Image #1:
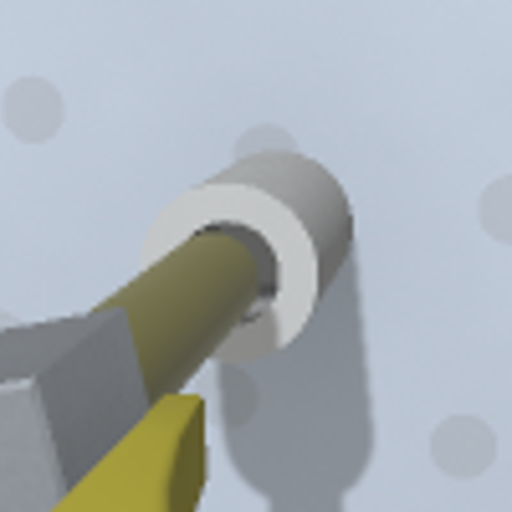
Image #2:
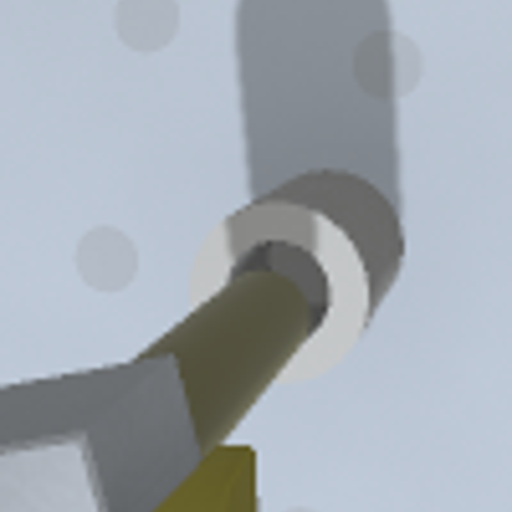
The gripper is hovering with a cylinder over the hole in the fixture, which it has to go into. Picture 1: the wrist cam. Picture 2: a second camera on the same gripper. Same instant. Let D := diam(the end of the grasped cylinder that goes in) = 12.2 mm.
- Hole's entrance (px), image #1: (227, 274)
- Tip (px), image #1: (212, 279)
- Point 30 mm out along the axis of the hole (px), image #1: (176, 323)
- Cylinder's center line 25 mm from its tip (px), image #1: (166, 322)
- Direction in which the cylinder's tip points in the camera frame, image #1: [0.00, -0.10, 0.99]
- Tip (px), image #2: (263, 317)
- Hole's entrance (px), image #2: (277, 293)
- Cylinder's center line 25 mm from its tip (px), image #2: (216, 363)
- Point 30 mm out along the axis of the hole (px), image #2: (226, 343)
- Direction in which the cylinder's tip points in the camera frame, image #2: [0.00, -0.13, 0.99]
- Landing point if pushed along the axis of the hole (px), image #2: (278, 302)
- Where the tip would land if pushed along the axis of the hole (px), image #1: (227, 265)
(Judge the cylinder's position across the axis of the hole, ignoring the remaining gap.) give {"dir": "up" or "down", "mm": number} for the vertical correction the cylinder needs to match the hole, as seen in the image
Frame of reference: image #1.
{"dir": "down", "mm": 1.1}
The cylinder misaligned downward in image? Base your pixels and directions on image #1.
No
